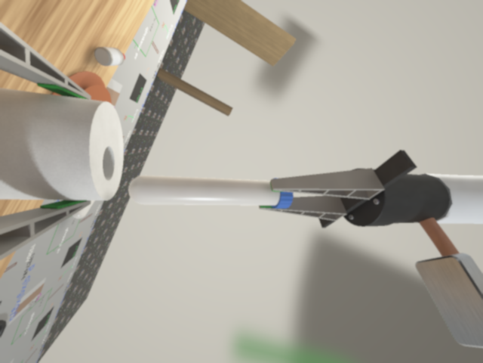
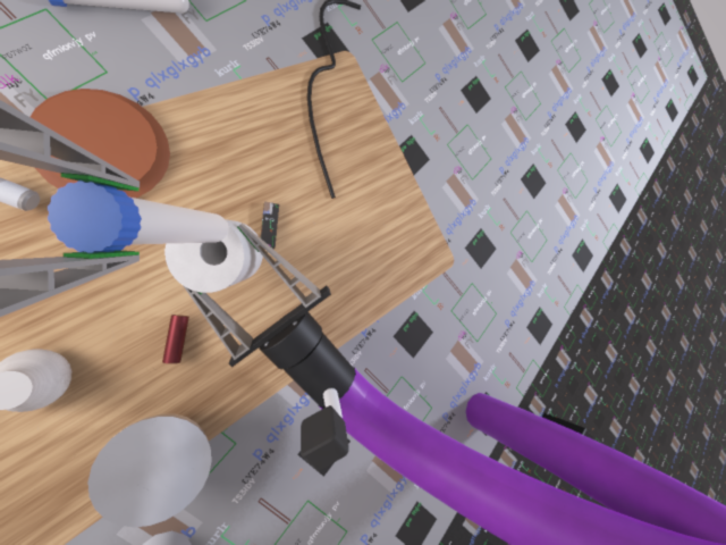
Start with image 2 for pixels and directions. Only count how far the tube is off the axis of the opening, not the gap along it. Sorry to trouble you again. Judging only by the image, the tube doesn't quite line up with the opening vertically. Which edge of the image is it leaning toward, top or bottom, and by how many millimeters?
Top, 19 mm

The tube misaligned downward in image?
No

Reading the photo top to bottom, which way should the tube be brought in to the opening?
Toward the bottom

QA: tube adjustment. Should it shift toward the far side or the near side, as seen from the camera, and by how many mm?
Far side, 9 mm

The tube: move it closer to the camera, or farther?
Farther

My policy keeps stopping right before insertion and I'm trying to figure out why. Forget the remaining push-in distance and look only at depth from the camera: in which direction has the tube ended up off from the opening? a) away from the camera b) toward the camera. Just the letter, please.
b
